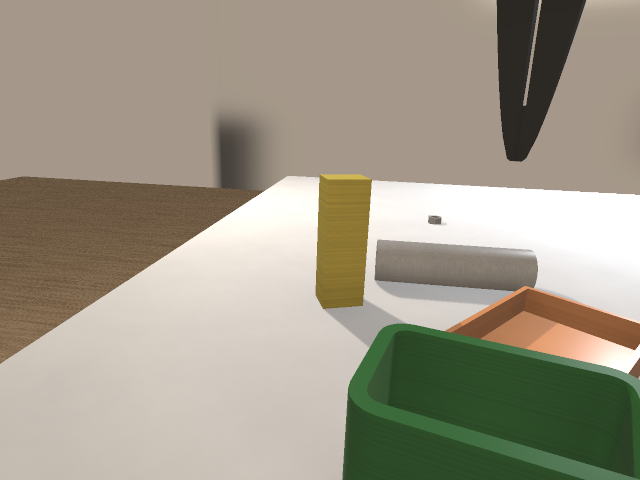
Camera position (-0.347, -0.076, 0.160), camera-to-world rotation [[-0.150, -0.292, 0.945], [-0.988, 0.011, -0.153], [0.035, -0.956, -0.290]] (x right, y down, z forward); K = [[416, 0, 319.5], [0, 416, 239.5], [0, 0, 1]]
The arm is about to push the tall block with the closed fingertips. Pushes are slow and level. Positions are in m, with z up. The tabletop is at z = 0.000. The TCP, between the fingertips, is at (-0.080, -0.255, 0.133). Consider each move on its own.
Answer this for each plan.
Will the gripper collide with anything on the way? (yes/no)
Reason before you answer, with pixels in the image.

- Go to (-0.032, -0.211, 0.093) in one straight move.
Path of the gripper's tip: (516, 160) to (422, 203)
Height above the table: 0.133 m to 0.093 m
Nothing is in the way.
Answer: no

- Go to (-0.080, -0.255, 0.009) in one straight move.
Path of the gripper's tip: (516, 160) to (488, 322)
Height above the table: 0.133 m to 0.009 m
After 0.109 m, a finger hits the tray at (492, 306).
Answer: yes

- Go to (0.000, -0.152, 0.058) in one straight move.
Path of the gripper's tip: (516, 160) to (342, 234)
Height above the table: 0.133 m to 0.058 m
After 0.107 m, a finger hits the tall block at (368, 178).
Answer: yes

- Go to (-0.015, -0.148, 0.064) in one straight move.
Path of the gripper's tip: (516, 160) to (341, 232)
Height above the table: 0.133 m to 0.064 m
After 0.103 m, a finger hits the tall block at (371, 179).
Answer: yes
